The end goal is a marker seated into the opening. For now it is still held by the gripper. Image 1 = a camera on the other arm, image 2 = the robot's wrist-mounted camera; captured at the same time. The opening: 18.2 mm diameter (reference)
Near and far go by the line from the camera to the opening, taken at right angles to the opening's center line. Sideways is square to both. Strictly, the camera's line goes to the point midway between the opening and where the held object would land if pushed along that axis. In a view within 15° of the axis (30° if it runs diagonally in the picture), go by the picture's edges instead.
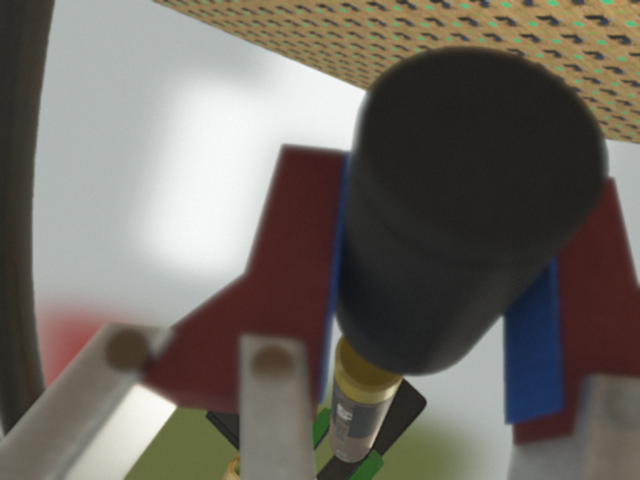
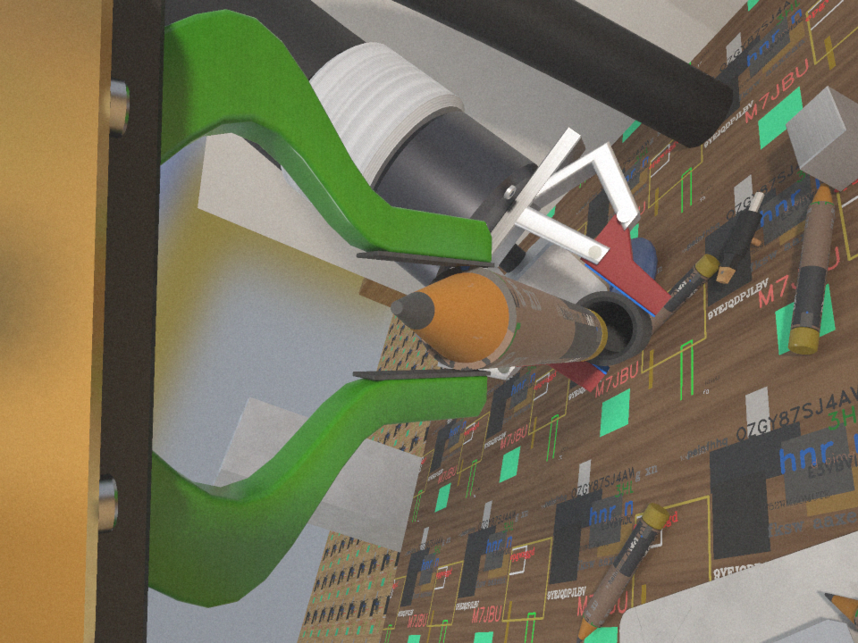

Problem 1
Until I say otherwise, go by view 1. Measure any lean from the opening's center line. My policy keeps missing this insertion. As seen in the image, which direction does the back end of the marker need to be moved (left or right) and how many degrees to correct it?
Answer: Left, 2 degrees

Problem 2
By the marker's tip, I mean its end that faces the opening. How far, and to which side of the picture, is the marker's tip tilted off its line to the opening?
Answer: 2° to the left

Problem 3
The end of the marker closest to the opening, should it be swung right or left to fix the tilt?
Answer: It should be swung right.

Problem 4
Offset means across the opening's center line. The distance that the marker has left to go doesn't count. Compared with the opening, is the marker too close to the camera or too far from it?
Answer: Too close

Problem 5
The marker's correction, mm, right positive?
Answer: 2 mm
